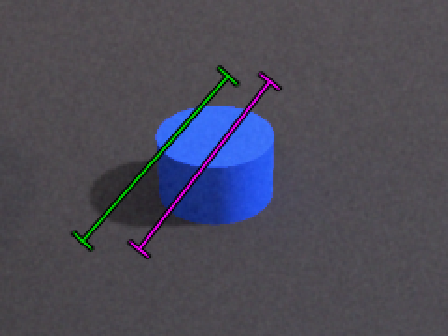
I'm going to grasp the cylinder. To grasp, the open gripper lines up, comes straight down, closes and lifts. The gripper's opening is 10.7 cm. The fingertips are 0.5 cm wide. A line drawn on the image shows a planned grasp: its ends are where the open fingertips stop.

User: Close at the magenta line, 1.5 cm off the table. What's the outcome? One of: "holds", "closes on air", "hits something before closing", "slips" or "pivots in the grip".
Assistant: holds
